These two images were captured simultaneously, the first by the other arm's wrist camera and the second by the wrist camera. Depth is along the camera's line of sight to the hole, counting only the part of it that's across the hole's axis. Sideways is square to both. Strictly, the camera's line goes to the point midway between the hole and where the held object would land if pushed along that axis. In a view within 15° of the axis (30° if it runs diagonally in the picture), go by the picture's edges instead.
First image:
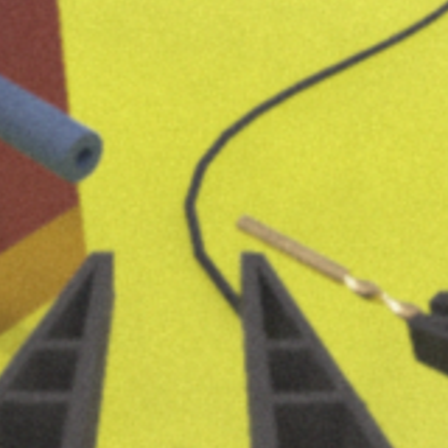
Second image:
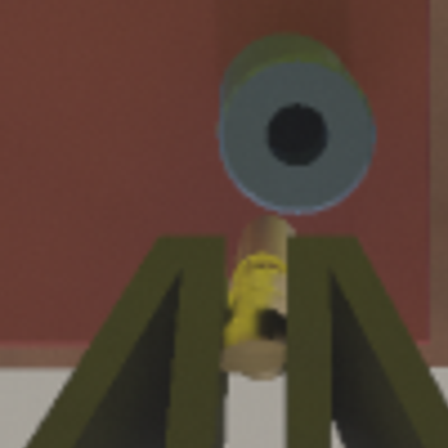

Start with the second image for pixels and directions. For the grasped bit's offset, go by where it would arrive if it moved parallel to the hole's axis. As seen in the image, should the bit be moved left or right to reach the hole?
Right
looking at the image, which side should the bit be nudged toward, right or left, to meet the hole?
right
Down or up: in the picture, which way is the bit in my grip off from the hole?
down
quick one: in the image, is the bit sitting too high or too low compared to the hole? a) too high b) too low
b
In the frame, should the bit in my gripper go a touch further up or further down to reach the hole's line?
up
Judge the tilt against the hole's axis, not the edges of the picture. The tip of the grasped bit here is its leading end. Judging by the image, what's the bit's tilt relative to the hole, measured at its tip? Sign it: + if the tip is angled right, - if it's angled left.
2°
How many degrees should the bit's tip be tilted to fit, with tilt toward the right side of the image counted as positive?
-2°
